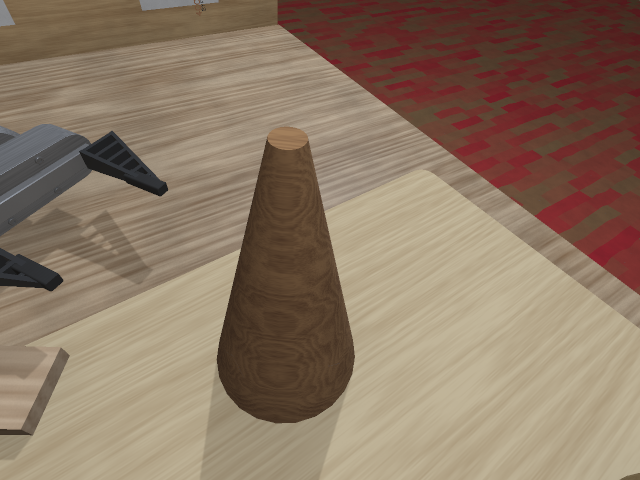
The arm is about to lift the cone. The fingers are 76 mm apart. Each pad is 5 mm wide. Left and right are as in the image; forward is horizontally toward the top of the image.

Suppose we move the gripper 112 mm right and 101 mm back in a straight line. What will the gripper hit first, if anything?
The cone
